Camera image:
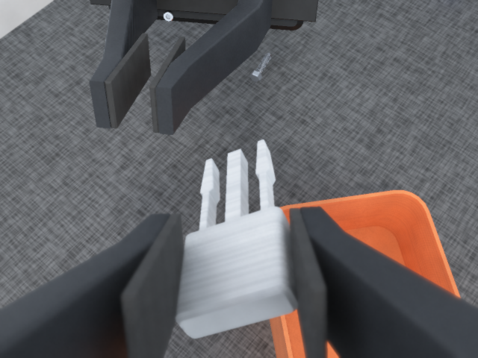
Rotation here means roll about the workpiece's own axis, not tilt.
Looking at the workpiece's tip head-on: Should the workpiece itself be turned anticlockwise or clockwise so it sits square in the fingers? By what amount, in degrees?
anticlockwise, 20°
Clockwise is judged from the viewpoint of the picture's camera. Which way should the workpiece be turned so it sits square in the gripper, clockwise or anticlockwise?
clockwise
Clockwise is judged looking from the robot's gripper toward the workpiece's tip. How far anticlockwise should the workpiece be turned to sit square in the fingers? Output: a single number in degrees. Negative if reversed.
-20
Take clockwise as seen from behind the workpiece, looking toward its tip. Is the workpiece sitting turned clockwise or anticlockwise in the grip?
anticlockwise
